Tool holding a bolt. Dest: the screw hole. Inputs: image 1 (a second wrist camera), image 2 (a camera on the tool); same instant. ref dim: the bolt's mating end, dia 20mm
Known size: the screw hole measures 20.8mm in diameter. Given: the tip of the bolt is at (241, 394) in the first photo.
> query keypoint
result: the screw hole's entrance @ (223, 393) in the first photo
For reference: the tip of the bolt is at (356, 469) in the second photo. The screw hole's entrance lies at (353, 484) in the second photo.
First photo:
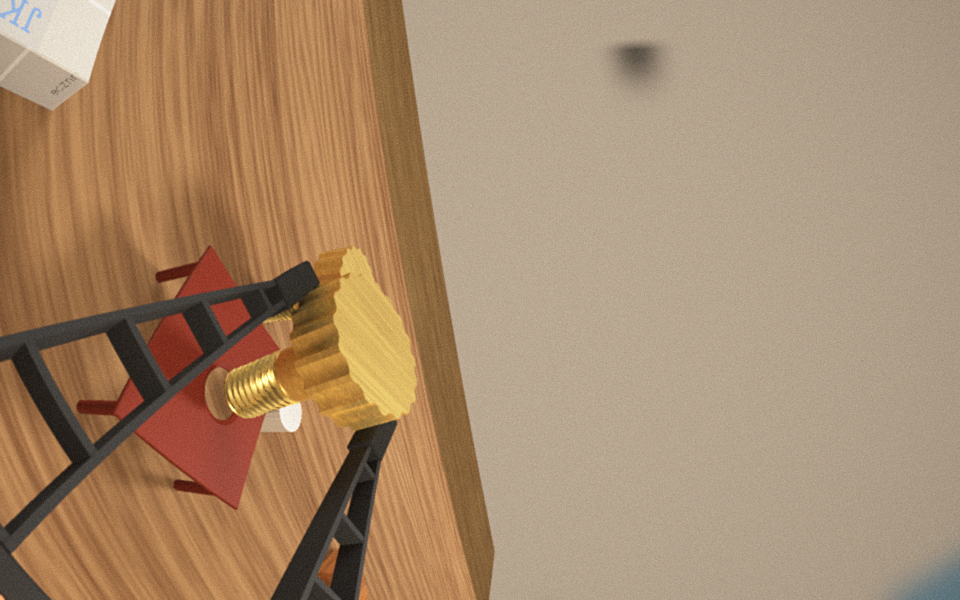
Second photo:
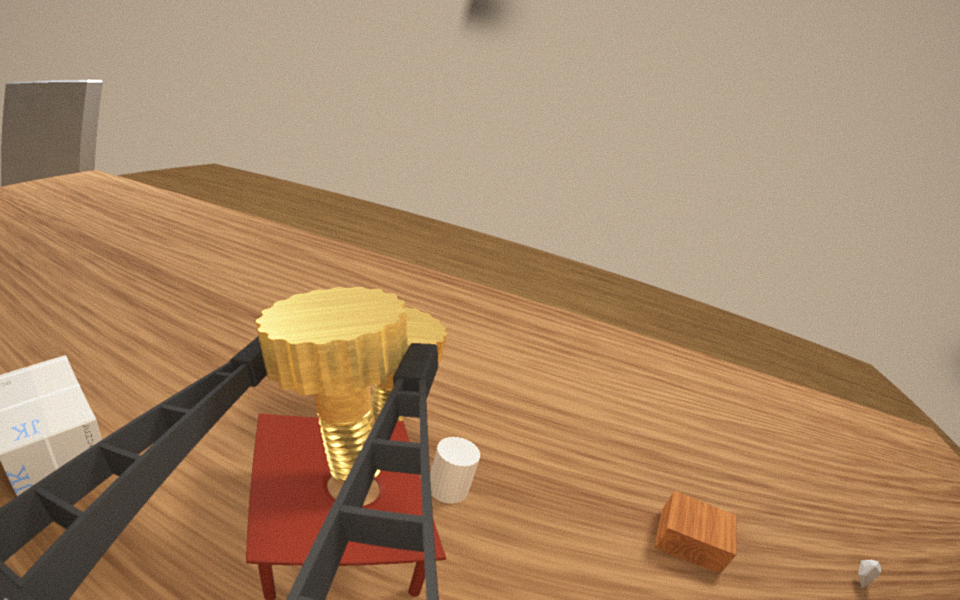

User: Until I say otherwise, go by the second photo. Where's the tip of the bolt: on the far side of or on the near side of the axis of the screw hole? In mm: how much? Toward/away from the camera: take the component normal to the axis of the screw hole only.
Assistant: 0 mm
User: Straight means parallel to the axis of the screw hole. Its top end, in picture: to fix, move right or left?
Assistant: right
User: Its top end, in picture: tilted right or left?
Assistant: left
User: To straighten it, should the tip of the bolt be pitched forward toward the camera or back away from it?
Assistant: The tip should be pitched back away from the camera.
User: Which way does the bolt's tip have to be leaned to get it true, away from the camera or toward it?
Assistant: Away
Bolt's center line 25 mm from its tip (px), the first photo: (287, 377)
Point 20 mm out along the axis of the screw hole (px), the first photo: (263, 392)
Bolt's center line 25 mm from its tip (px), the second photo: (346, 415)
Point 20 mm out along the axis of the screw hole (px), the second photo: (358, 448)
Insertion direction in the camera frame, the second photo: [-0.24, 0.91, 0.34]
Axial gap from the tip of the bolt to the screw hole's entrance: 9 mm
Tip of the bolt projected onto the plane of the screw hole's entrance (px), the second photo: (354, 485)
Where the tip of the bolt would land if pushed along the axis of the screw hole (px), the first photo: (224, 394)
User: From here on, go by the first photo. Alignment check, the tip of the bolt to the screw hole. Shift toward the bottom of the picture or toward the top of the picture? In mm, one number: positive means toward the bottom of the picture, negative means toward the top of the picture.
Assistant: 0
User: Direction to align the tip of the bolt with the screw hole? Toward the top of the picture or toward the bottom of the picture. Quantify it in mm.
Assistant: 0 mm
